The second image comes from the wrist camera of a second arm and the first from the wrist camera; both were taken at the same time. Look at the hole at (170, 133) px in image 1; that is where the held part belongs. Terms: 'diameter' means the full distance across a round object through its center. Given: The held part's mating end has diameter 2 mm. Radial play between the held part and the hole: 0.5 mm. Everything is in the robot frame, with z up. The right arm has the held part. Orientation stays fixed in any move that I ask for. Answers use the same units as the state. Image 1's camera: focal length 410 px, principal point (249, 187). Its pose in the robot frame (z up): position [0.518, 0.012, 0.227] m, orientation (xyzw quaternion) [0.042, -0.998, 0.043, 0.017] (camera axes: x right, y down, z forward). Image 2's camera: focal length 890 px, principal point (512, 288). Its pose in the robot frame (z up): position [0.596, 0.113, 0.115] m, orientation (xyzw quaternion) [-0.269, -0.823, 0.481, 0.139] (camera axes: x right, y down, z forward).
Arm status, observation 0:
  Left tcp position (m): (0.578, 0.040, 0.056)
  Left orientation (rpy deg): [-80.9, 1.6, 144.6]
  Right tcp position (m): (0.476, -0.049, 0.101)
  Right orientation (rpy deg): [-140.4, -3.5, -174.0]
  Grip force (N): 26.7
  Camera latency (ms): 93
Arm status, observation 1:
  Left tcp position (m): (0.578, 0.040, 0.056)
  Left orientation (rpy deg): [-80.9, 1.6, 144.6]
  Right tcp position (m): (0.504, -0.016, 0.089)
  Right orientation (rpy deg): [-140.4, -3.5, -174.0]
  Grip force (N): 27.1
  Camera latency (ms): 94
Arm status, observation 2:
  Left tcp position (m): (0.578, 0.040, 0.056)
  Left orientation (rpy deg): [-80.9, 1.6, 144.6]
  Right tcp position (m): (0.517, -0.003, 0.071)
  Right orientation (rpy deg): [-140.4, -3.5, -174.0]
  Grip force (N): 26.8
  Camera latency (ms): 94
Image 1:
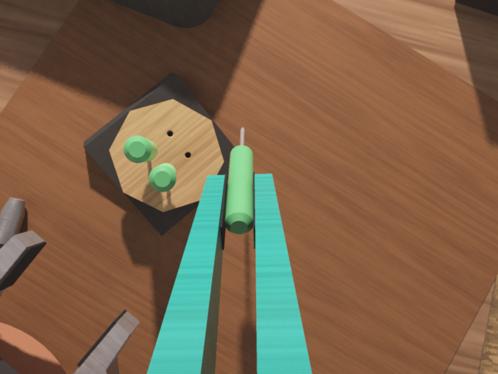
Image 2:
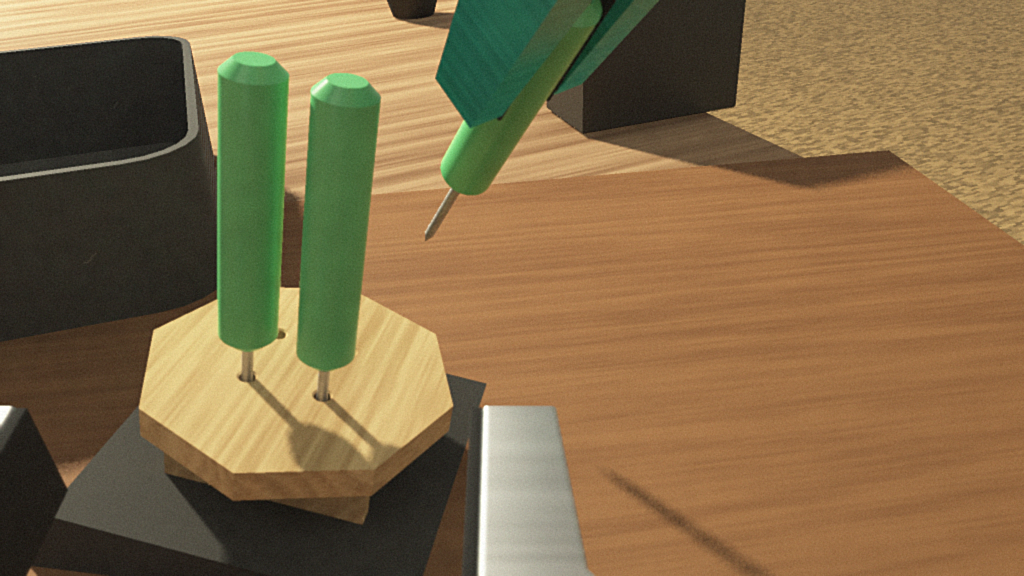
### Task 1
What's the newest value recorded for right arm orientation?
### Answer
[-140.4, -3.5, -174.0]
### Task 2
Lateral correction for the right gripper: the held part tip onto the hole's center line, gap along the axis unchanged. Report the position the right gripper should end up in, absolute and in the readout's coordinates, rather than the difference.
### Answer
(0.551, 0.004, 0.075)
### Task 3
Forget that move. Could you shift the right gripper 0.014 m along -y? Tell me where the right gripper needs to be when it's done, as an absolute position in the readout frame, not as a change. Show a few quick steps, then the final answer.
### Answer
Now at (0.517, -0.003, 0.071)
Move by (0.000, -0.014, 0.000)
x: 0.517 + 0.000 = 0.517
y: -0.003 - 0.014 = -0.017
z: 0.071 + 0.000 = 0.071
Final answer: (0.517, -0.017, 0.071)
